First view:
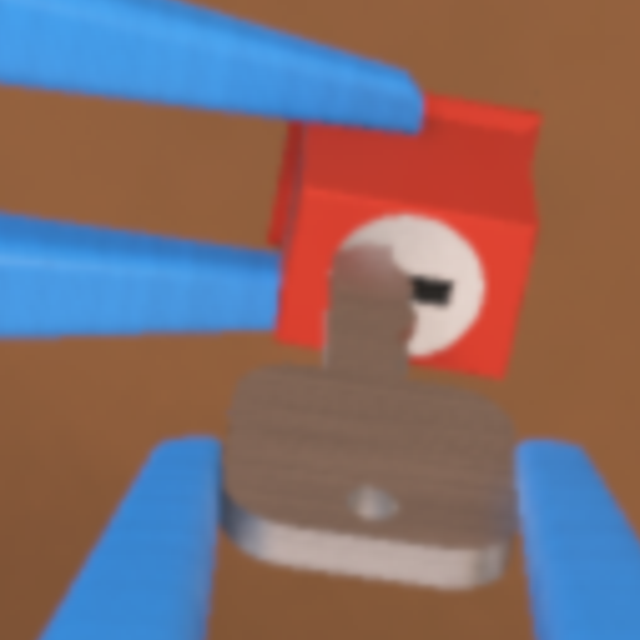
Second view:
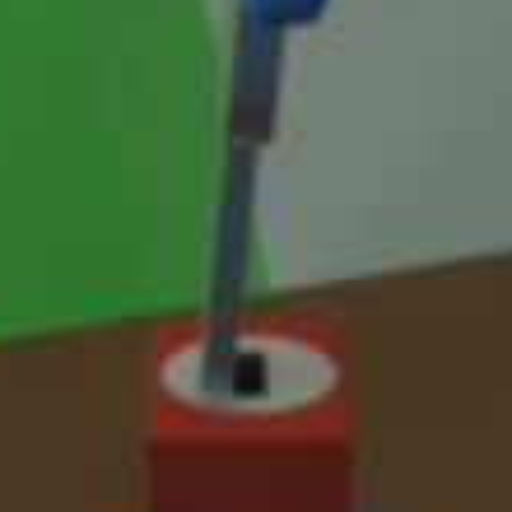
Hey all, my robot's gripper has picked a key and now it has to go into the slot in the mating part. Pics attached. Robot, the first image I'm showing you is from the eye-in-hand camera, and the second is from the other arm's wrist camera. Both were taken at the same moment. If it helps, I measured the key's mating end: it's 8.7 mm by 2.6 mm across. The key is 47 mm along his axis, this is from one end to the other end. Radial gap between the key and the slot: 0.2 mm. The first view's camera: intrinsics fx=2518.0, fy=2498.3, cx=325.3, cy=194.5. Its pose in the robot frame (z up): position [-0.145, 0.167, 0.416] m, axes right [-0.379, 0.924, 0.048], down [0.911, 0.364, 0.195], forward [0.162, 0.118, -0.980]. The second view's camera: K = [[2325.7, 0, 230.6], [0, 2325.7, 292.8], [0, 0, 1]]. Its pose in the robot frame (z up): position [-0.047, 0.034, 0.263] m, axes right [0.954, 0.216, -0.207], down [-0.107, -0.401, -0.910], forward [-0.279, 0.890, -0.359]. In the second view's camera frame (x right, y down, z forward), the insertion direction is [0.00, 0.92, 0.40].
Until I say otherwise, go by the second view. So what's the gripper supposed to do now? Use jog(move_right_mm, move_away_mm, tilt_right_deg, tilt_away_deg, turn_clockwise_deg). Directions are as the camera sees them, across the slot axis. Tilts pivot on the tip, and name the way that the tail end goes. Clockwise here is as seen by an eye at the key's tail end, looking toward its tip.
jog(2.9, 3.2, -6, 0, 1)

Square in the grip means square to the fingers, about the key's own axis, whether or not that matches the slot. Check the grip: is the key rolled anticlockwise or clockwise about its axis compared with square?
Clockwise
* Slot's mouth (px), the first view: [404, 286]
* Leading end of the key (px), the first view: [377, 256]
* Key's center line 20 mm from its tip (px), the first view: [373, 369]
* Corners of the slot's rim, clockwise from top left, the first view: [360, 265], [455, 280], [449, 308], [354, 292]
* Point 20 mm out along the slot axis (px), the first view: [406, 383]
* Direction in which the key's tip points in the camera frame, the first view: [0.03, -0.47, 0.88]
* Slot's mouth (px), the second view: [249, 373]
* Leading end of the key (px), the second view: [214, 384]
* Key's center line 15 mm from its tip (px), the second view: [231, 215]
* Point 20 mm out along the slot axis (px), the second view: [250, 149]
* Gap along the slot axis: 0.6 mm
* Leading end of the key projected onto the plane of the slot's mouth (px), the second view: [214, 390]
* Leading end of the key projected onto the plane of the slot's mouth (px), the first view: [377, 253]

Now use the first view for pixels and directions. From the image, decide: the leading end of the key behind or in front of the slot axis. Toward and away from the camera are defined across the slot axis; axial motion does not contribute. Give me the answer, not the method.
In front

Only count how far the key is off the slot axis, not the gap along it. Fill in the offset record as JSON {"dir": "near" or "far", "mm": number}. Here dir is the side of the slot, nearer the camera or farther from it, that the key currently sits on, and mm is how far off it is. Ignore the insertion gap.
{"dir": "near", "mm": 3.5}
